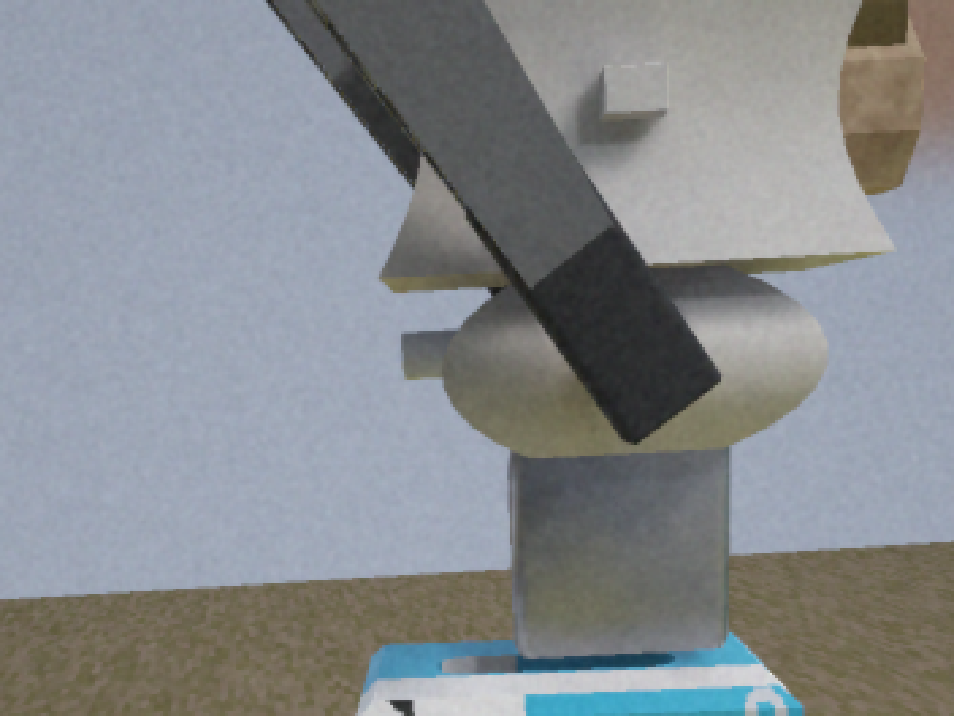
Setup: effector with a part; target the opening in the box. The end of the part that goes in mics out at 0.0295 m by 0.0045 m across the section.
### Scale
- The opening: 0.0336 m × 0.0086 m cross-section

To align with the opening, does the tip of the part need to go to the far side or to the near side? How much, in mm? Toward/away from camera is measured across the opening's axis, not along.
Far side, 2 mm

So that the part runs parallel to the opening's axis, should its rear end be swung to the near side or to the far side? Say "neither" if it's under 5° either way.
neither

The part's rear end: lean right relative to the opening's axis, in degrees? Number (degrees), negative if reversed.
-1

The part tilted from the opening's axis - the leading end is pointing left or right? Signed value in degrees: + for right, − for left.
1

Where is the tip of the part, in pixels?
[621, 649]

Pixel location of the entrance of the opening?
[555, 661]

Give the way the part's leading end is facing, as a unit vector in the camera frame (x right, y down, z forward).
[0.05, 0.96, 0.26]

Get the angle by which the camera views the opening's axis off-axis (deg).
74°

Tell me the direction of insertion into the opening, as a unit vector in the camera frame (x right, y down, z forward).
[0.04, 0.96, 0.27]

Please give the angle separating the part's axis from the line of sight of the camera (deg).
75°

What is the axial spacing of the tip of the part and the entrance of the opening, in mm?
2 mm

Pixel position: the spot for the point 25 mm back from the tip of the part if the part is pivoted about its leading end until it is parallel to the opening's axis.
[621, 467]
